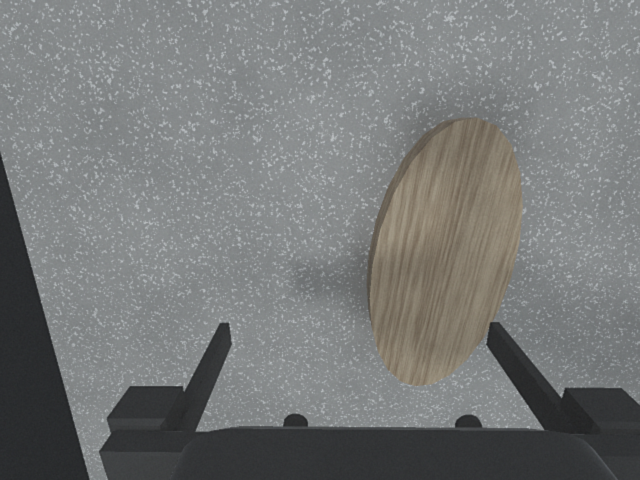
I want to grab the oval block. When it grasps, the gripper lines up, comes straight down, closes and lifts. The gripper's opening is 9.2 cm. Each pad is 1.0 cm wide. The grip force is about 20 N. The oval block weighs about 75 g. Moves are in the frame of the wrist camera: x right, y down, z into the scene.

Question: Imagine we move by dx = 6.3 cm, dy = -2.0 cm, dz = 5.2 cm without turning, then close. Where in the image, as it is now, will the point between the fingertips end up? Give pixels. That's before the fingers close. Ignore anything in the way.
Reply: [468, 265]

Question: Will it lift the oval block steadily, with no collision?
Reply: No.

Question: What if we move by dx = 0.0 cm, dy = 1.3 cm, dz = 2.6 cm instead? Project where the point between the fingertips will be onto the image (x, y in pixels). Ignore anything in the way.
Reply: [351, 346]

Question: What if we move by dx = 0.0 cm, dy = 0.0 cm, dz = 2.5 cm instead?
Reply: [351, 317]

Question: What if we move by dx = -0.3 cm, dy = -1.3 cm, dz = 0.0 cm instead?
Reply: [349, 295]

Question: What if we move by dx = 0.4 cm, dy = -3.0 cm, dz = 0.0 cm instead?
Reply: [368, 248]

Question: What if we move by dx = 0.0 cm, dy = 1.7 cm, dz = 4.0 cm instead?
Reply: [348, 346]

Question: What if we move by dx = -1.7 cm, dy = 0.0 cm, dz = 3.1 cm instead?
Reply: [313, 314]

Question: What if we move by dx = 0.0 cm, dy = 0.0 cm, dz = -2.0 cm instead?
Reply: [364, 349]
